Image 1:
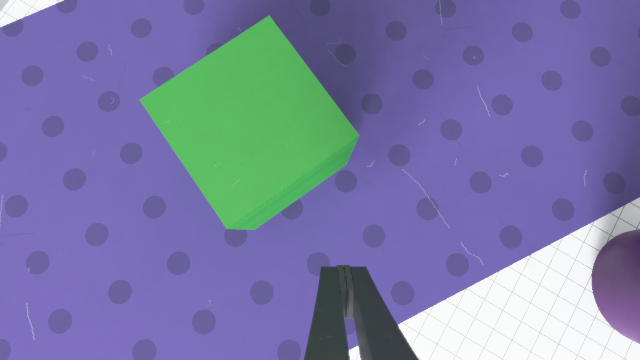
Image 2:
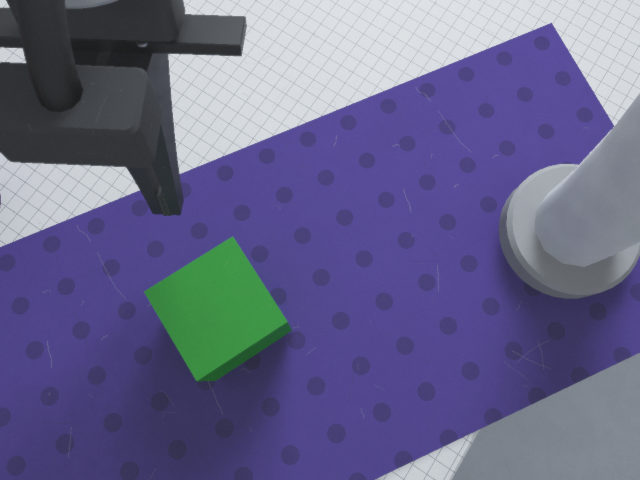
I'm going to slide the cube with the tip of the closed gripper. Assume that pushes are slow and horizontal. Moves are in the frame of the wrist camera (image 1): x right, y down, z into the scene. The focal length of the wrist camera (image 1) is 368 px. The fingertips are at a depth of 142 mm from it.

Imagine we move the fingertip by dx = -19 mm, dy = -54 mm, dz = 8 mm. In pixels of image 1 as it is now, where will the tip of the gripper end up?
(294, 139)

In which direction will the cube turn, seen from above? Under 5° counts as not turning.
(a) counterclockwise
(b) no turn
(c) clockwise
a

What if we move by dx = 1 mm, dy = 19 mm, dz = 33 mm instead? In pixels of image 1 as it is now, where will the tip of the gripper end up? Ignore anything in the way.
(340, 298)
